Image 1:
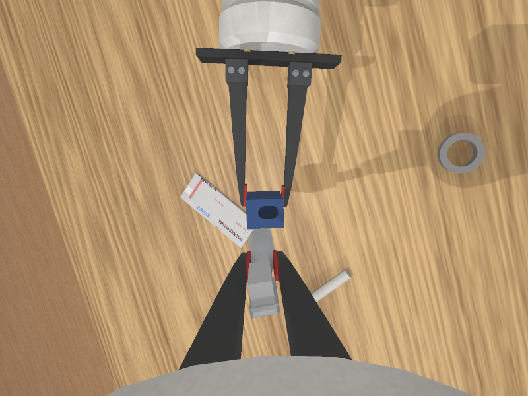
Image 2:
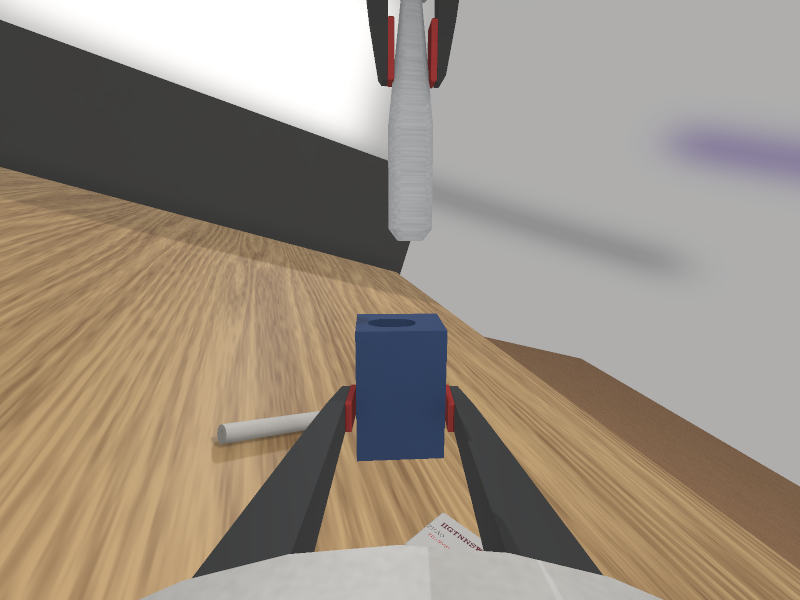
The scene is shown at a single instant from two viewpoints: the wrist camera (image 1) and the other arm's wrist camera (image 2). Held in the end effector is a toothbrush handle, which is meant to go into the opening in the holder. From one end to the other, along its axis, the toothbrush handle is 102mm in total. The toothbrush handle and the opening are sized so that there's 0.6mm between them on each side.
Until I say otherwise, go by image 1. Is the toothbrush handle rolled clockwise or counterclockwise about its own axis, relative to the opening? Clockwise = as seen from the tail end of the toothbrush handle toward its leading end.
Counterclockwise
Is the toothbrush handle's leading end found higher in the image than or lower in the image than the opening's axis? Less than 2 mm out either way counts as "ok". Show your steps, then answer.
Leading end at (260, 233), opening at (268, 212)
Gap along the axis ≈ 27.5 mm
Pushed straight in, it lands at (260, 224)
Its miss has a component of 11.7 px down in the image
Scale that way ≈ 1.23 px/mm
Offset = 11.7 / 1.23 = 9.5 mm
Answer: Lower
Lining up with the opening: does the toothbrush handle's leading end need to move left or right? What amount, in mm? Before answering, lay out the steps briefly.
Leading end at (260, 233), opening at (268, 212)
Gap along the axis ≈ 27.5 mm
Pushed straight in, it lands at (260, 224)
Its miss has a component of 8.1 px left
Scale that way ≈ 1.26 px/mm
Offset = 8.1 / 1.26 = 6.4 mm
Answer: 6.4 mm right
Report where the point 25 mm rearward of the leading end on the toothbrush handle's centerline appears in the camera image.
(261, 245)
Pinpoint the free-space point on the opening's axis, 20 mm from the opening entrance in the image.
(269, 218)
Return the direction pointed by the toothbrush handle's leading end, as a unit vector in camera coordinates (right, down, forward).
[-0.05, -0.17, 0.98]
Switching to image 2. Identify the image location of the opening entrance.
(391, 322)
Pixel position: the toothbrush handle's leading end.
(410, 240)
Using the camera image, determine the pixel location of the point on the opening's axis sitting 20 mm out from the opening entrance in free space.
(392, 264)
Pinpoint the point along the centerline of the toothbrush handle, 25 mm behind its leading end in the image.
(410, 166)
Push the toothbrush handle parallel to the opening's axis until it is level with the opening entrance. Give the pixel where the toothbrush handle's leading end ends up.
(409, 316)
